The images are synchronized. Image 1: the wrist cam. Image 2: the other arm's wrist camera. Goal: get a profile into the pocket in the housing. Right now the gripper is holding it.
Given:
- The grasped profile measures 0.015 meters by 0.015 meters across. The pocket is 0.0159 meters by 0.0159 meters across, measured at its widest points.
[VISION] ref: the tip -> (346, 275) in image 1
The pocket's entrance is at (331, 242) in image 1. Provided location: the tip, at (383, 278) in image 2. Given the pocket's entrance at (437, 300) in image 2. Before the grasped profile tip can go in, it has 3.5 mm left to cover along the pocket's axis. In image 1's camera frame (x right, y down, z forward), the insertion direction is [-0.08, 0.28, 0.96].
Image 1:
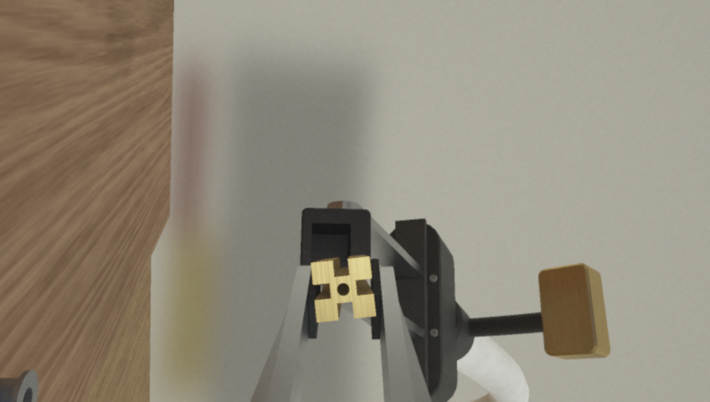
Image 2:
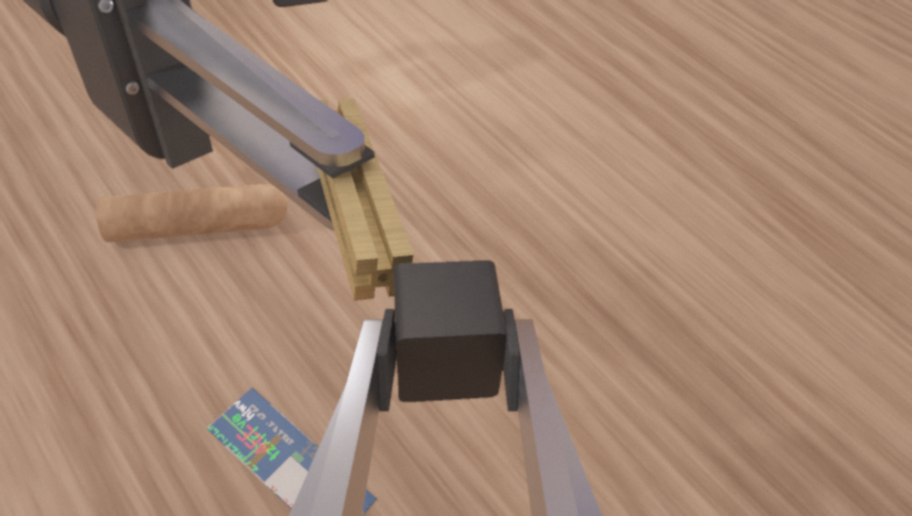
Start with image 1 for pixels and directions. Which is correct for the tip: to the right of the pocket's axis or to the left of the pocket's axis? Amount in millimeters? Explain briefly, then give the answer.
Tip at (346, 275), pocket at (331, 242)
Gap along the axis ≈ 3.5 mm
Pushed straight in, it lands at (345, 277)
Its miss has a component of 15.0 px to the right
Scale that way ≈ 2.48 px/mm
Offset = 15.0 / 2.48 = 6.0 mm
=> Right, 6.0 mm
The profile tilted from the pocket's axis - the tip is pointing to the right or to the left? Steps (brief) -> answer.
Tip at (346, 275)
50 mm back along its center line: (344, 283)
If it were straight, that would be at (356, 250)
The difference has a component of 11.7 px to the left
At about 3.26 px/mm, that's 11.7 / 3.26 = 3.6 mm
Its tail end leans asin(3.6 / 50) = 4° that way, so its tip points to the right
=> Right
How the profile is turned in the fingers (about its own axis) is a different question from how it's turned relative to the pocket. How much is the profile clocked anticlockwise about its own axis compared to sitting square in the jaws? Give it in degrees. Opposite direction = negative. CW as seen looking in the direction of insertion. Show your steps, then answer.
Across its tip, its midline runs from (327, 277) to (365, 273)
Square in the fingers, that would run from (327, 275) to (365, 276)
So it's rolled about 7° anticlockwise
=> 7
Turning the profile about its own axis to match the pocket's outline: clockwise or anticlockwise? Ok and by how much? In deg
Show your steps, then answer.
Across its tip, its midline runs from (327, 277) to (365, 273)
Matched to the pocket, that would run from (327, 275) to (365, 276)
So it's rolled about 7° anticlockwise
=> Clockwise, 7°
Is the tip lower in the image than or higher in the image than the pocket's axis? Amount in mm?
Lower, 14.1 mm
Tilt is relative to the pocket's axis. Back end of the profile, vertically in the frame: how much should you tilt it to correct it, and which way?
12°, up
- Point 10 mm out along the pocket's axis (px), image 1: (332, 236)
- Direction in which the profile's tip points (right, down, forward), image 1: [-0.01, 0.09, 1.00]
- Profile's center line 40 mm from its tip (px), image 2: (353, 187)
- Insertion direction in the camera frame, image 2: [0.09, 0.74, -0.66]
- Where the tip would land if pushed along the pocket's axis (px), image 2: (383, 288)
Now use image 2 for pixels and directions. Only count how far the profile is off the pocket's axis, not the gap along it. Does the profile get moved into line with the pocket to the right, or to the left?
right
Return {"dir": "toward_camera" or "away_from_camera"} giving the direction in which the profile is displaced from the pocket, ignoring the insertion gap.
{"dir": "toward_camera"}
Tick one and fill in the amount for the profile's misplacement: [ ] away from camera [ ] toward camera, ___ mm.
Toward camera, 6.6 mm
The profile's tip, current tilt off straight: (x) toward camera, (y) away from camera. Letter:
x
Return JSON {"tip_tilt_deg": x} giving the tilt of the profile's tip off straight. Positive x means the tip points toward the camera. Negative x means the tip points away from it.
{"tip_tilt_deg": 4}
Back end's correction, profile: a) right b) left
a
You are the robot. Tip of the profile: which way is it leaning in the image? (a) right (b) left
a
